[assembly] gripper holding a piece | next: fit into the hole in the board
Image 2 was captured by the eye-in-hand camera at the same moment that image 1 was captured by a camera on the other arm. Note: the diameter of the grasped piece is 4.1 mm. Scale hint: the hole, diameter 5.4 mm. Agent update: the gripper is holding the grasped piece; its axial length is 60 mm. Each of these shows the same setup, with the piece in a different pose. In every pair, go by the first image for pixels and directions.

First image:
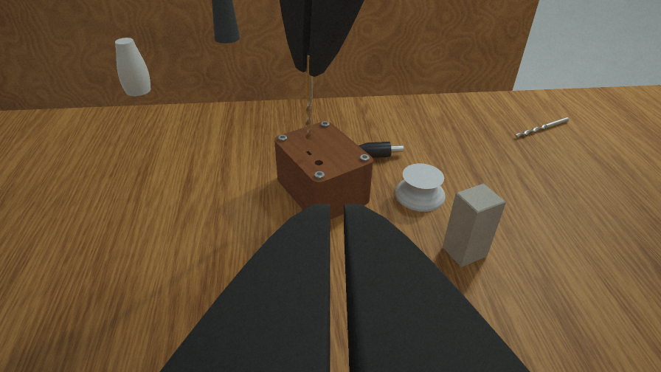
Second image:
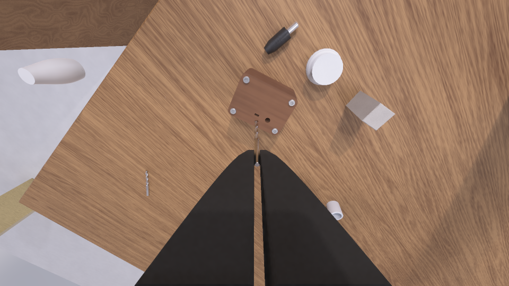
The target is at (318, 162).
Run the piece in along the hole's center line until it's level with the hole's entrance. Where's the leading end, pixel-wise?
(308, 154)

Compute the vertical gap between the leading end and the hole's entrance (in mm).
12.0

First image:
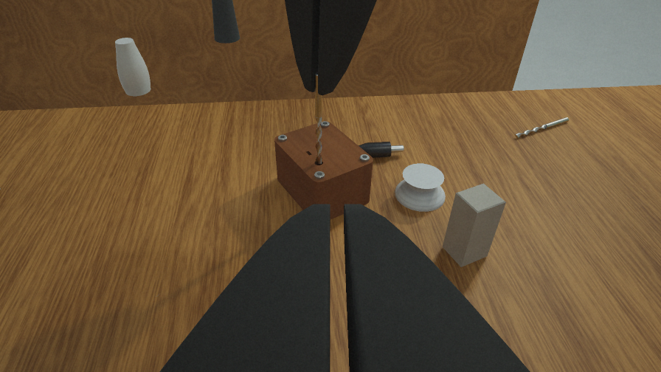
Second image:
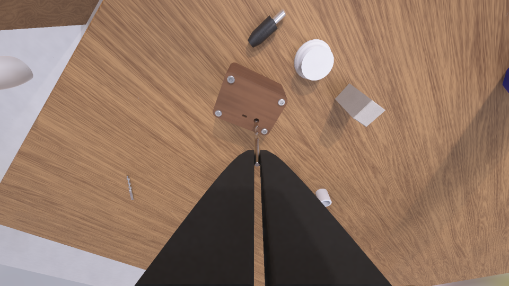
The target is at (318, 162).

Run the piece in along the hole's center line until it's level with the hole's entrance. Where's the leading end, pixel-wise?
(318, 162)

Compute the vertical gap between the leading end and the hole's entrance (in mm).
0.2

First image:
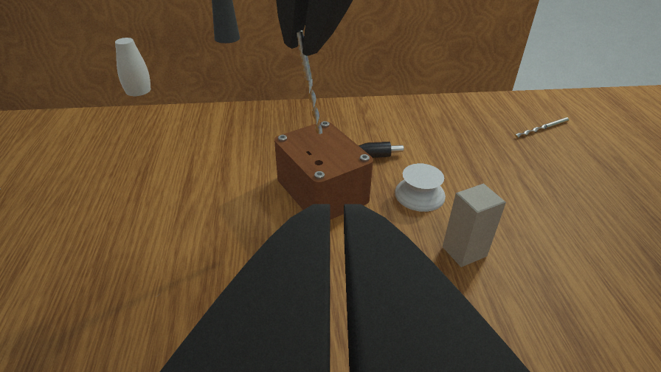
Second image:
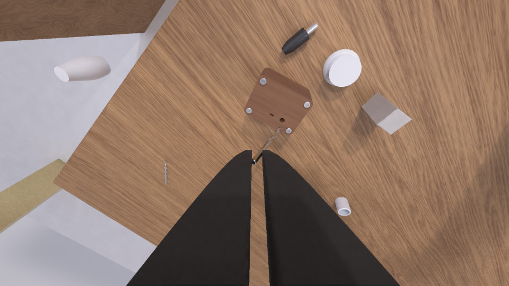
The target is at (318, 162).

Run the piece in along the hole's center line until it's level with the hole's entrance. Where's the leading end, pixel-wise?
(319, 160)

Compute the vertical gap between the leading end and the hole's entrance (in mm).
20.5

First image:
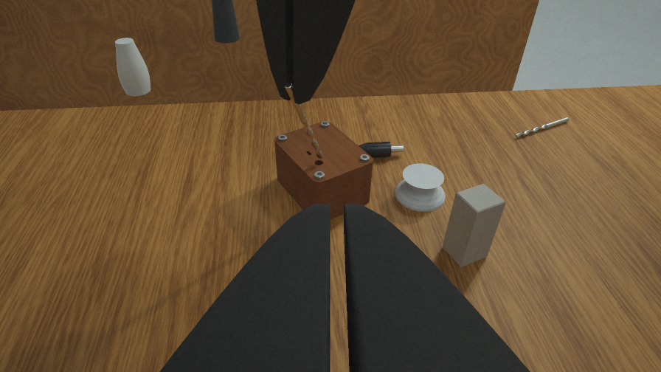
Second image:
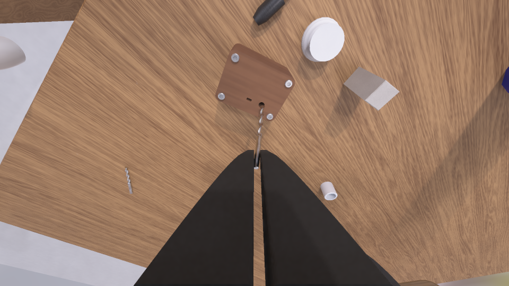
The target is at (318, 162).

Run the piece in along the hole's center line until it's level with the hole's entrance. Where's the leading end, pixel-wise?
(320, 162)

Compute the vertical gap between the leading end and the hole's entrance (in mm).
4.1

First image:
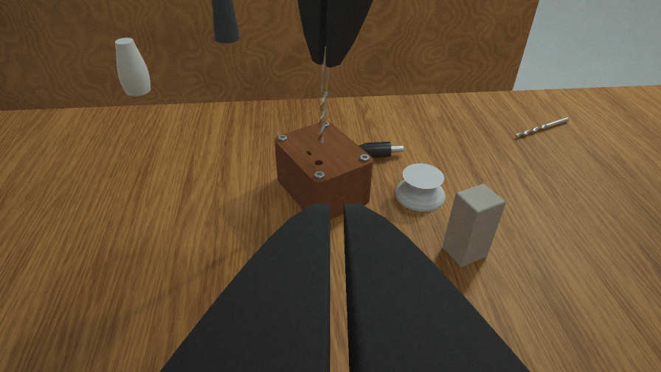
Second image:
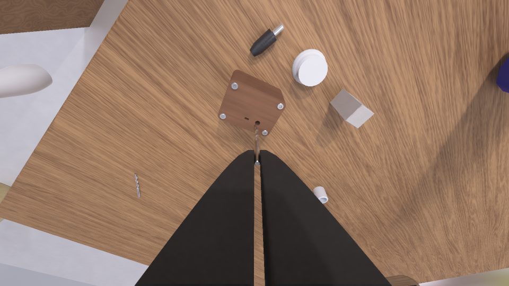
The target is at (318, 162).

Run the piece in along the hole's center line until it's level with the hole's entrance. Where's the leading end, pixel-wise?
(320, 158)

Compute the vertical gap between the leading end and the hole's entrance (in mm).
12.8
